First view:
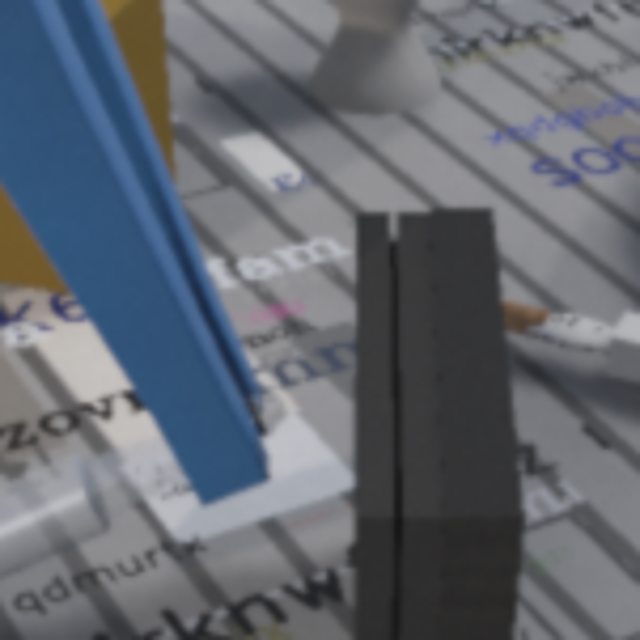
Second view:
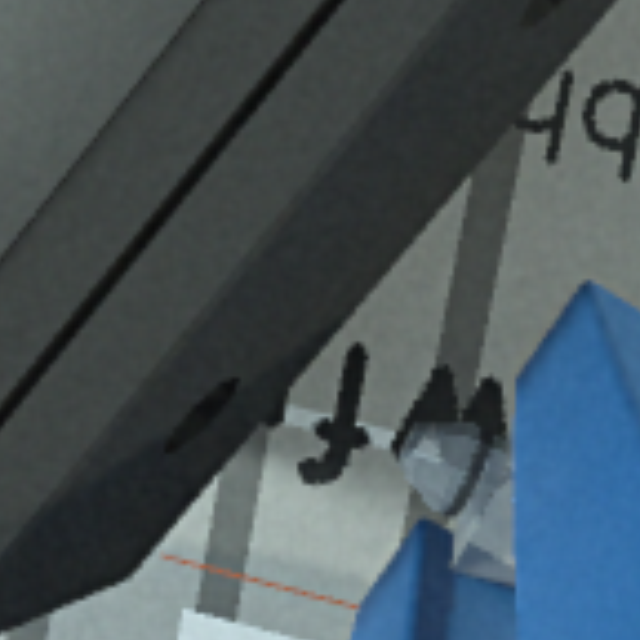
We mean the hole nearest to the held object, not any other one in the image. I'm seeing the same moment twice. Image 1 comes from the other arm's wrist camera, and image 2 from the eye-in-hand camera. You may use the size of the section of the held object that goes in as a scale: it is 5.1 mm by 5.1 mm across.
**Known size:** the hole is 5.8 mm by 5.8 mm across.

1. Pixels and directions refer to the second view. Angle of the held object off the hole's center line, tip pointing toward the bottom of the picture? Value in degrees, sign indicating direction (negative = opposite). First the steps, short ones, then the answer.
Tip at (405, 444)
10 mm back along its center line: (561, 516)
If it were straight, that would be at (533, 564)
The difference has a component of 55.5 px toward the top of the picture
At about 17.29 px/mm, that's 55.5 / 17.29 = 3.2 mm
Its back end leans asin(3.2 / 10) = 19° that way, so its tip points toward the bottom of the picture
Final answer: +19
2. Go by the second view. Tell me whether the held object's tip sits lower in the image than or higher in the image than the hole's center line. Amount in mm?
6.7 mm higher
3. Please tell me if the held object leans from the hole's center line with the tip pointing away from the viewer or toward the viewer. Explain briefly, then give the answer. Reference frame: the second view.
If it were straight, the held object would be seen about 82° from end-on
It's seen about 98° from end-on
Its back end leans 98 - 82 = 16° away from the viewer, so its tip points toward the viewer
Final answer: Toward
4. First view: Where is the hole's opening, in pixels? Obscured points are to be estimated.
(355, 363)
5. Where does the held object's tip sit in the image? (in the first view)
(283, 406)
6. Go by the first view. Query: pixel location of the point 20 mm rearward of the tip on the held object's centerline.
(147, 467)
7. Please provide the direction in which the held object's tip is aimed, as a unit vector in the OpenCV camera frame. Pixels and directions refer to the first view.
[0.91, -0.40, -0.07]
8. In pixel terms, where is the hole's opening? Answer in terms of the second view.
(201, 415)
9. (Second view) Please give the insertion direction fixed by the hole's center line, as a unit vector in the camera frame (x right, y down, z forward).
[-0.73, -0.68, 0.02]
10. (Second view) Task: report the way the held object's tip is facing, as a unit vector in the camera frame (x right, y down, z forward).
[-0.88, -0.41, -0.26]
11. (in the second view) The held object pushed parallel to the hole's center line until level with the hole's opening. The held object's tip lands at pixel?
(285, 331)
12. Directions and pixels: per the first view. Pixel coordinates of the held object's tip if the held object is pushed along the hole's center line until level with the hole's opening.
(355, 406)
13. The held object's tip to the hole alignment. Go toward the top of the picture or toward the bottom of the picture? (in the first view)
Up
